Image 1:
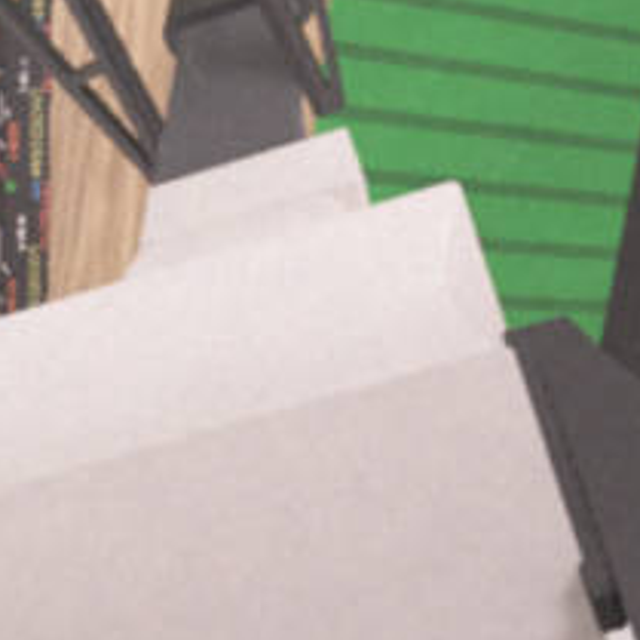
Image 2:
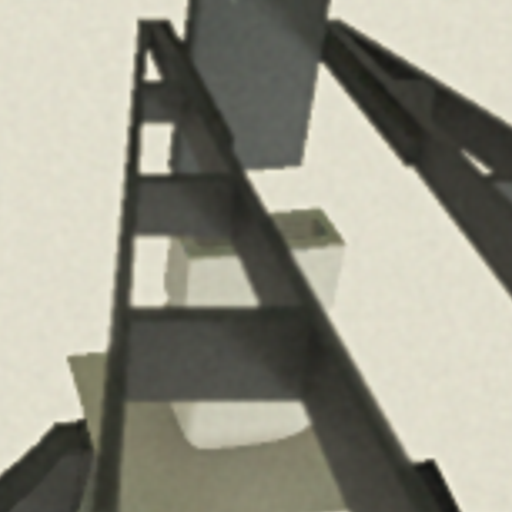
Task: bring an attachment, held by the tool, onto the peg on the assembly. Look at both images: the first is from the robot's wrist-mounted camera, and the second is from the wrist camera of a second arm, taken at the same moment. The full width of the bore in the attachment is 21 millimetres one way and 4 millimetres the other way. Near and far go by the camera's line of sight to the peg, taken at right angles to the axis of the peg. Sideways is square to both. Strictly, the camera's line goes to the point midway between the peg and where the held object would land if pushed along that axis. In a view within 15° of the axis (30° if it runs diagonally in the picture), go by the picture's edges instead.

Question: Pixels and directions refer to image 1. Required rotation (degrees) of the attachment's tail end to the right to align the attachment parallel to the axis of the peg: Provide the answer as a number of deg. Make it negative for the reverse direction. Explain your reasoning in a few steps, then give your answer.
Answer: Leading end at (256, 185)
50 mm back along its center line: (258, 471)
If it were straight, that would be at (253, 460)
The difference has a component of 5.7 px to the right
At about 12.22 px/mm, that's 5.7 / 12.22 = 0.5 mm
Its tail end leans asin(0.5 / 50) = 1° that way, so its leading end points to the left
Answer: -1
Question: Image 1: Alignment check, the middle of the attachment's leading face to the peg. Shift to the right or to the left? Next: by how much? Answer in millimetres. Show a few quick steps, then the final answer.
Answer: Leading end at (256, 185), peg at (229, 168)
Gap along the axis ≈ 11.5 mm
Pushed straight on, it lands at (256, 145)
Its miss has a component of 26.3 px to the right
Scale that way ≈ 7.84 px/mm
Offset = 26.3 / 7.84 = 3.4 mm
Answer: left, 3.4 mm
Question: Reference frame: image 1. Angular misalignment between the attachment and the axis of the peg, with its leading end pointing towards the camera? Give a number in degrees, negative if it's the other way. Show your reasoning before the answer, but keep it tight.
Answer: If it were straight, the attachment would be seen about 26° from end-on
It's seen about 27° from end-on
Its tail end leans 27 - 26 = 1° further from the camera, so its leading end points nearer to the camera
Answer: +1
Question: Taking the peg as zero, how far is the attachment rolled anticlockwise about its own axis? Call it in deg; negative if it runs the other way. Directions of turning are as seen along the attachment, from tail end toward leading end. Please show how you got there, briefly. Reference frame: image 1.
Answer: Across its leading end, its midline runs from (158, 215) to (355, 155)
Matched to the peg, that would run from (158, 215) to (355, 155)
So it's rolled about 0°
Answer: 0
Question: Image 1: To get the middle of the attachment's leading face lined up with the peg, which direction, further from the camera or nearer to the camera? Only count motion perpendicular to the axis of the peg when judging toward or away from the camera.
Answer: further
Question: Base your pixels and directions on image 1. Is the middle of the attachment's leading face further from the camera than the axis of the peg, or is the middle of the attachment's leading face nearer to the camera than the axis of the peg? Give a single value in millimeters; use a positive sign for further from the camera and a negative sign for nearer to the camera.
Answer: -3.3
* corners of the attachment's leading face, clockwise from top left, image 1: (147, 188), (345, 126), (365, 183), (169, 243)
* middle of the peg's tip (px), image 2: (235, 164)
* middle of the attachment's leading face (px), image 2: (258, 232)
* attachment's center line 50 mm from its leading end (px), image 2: (217, 460)
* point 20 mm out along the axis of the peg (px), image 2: (219, 268)
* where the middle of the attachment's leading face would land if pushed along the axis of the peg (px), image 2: (268, 170)
